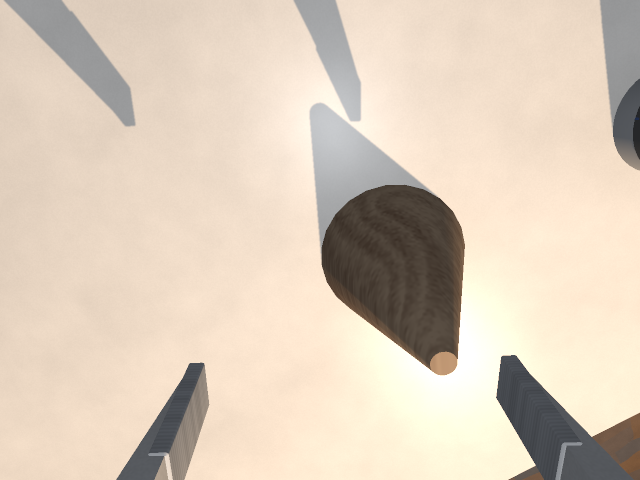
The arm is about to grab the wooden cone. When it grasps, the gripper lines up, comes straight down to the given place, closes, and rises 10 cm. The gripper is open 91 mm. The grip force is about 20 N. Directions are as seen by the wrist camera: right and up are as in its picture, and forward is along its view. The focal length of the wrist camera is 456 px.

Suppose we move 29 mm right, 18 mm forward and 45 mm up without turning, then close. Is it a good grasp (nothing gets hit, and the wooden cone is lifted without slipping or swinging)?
No

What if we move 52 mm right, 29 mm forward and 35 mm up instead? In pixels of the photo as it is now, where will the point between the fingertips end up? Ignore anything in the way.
(484, 263)

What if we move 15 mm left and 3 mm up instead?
(306, 369)

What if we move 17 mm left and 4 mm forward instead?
(300, 376)

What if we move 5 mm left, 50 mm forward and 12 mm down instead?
(331, 371)
